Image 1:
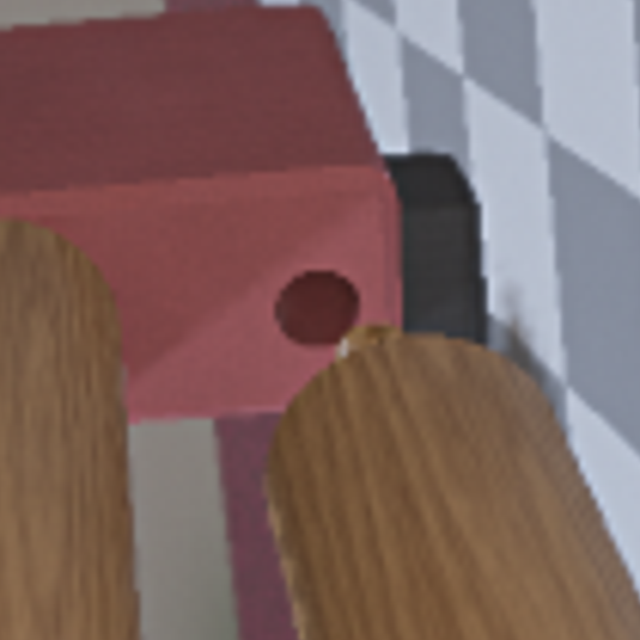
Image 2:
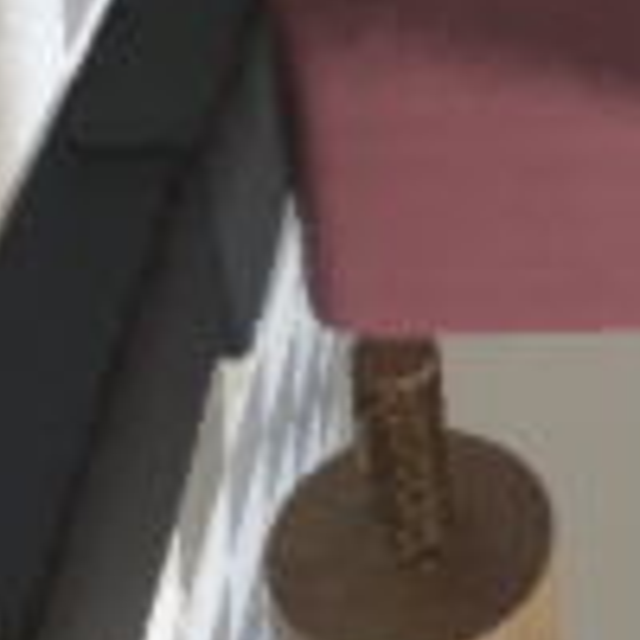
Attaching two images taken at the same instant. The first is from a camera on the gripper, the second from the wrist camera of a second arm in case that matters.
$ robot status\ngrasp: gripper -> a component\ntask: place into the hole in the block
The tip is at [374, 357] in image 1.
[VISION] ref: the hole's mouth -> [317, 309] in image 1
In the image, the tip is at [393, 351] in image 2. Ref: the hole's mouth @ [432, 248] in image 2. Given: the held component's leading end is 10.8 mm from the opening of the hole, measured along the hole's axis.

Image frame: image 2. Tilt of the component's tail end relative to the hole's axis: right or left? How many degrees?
1° left
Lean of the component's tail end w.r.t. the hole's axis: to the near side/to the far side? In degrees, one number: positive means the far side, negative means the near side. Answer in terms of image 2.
1
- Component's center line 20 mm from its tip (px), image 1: [410, 459]
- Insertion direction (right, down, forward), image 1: [0.01, -0.35, 0.94]
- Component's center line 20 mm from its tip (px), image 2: [409, 519]
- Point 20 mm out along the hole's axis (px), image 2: [449, 430]
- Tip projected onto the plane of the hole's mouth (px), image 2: [382, 249]
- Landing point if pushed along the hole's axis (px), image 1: [358, 307]
